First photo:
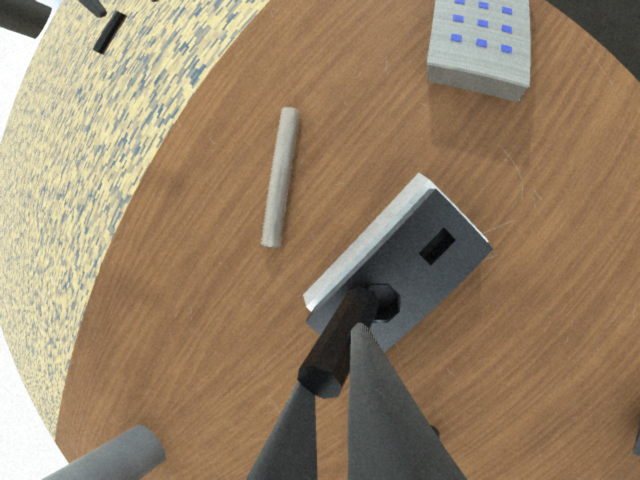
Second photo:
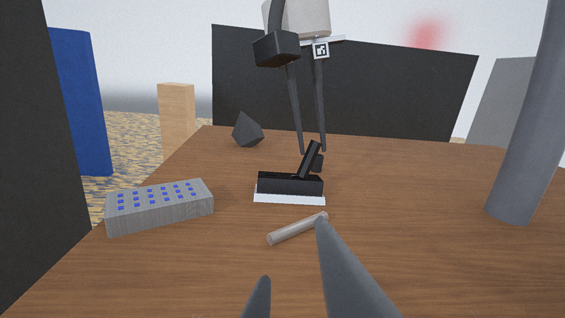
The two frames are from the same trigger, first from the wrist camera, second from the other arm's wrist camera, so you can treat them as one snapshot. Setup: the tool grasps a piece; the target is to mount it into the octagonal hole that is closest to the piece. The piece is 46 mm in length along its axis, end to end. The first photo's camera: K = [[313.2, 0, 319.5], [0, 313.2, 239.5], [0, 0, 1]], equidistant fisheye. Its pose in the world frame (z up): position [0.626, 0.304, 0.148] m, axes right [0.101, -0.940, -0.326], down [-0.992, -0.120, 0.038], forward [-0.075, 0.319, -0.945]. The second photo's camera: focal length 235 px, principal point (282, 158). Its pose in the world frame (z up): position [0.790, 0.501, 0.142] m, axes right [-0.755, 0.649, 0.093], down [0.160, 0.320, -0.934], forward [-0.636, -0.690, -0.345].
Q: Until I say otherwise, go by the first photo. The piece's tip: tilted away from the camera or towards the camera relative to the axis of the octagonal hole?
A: Towards
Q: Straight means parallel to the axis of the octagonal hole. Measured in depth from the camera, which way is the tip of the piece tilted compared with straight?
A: Toward the camera
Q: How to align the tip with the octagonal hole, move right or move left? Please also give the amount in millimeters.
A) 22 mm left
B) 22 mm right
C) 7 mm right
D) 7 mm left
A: C
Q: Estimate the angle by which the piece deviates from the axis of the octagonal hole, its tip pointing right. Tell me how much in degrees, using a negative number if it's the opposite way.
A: 10
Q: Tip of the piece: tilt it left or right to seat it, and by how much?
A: Left by 10°
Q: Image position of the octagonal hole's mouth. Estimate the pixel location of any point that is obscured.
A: (379, 303)
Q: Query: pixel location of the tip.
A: (362, 302)
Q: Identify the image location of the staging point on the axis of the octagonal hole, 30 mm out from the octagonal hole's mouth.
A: (377, 336)
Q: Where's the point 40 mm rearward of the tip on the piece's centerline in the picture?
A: (325, 370)
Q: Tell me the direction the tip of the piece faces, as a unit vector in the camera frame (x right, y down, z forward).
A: [0.39, -0.38, 0.84]
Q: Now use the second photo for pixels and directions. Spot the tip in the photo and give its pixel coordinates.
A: (301, 176)
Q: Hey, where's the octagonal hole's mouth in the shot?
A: (297, 176)
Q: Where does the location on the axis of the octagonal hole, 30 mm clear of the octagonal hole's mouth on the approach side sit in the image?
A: (300, 153)
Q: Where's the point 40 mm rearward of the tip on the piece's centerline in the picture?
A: (314, 146)
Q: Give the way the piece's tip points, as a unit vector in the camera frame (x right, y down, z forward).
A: [-0.38, 0.91, 0.14]
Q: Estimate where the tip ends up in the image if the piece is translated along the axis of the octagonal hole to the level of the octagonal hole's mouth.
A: (301, 178)
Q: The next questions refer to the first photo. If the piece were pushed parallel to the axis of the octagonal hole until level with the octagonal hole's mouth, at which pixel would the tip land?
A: (362, 299)
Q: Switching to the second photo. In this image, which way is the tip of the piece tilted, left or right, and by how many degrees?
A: Left, 18 degrees
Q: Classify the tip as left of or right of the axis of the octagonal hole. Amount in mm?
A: Right, 5 mm
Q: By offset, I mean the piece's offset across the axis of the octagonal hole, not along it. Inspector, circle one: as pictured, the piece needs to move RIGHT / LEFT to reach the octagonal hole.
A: Left
